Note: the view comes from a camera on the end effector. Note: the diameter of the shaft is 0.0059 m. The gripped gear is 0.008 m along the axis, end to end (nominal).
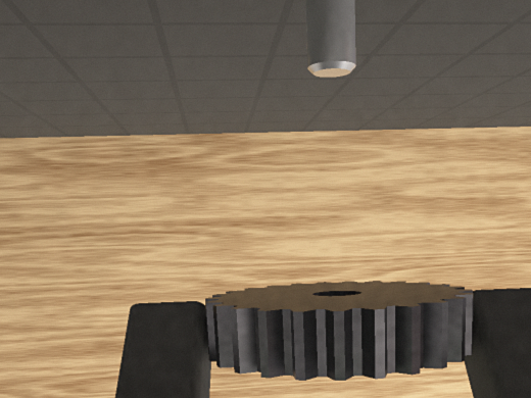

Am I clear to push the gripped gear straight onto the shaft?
Yes. It's lined up and straight, so slide it straight on.
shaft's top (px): [331, 72]
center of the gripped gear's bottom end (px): [337, 293]
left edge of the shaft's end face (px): [313, 74]
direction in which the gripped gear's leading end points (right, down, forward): [-0.04, -0.98, -0.21]
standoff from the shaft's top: 27 mm
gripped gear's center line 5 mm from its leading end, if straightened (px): [337, 330]
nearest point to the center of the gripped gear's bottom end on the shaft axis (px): [337, 293]
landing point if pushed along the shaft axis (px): [331, 72]
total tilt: 0 degrees
